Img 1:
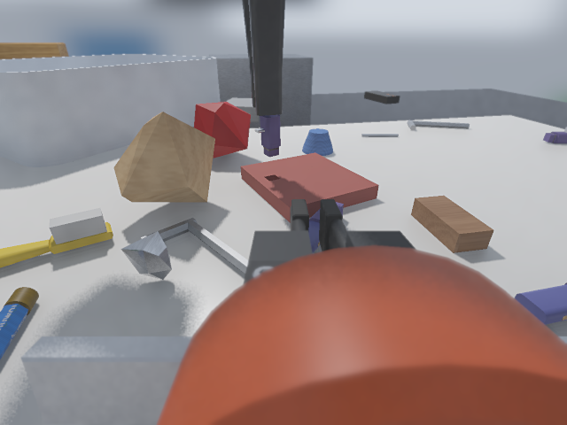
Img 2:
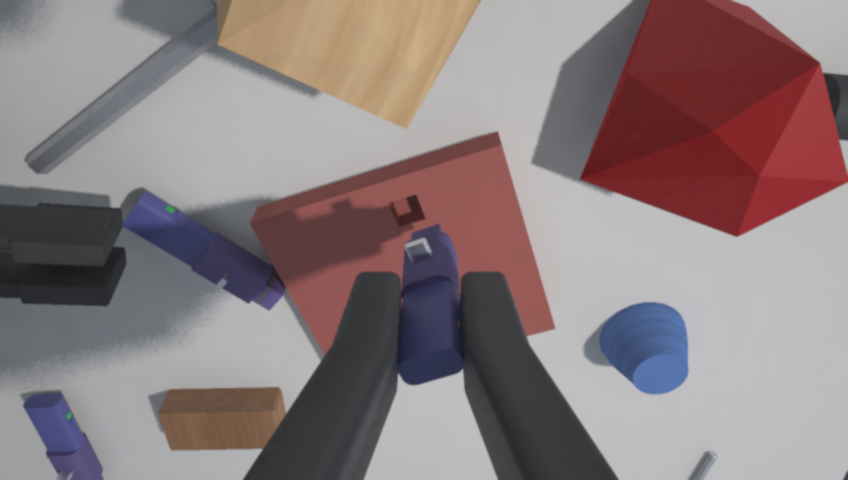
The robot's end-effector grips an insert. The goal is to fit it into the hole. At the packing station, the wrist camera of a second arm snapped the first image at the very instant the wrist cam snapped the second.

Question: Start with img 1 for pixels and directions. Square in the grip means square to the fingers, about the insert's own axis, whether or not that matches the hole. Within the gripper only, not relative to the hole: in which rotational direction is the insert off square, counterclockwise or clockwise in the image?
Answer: Counterclockwise

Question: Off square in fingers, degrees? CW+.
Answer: -21.1°

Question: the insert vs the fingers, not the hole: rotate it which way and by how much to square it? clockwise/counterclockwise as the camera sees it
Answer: clockwise, 21.1°

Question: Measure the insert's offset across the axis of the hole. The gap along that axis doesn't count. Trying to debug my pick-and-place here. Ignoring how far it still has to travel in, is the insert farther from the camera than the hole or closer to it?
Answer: Farther

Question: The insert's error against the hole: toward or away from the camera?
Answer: Away

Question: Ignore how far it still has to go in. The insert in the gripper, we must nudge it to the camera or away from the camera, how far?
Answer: To the camera, 6.2 mm.
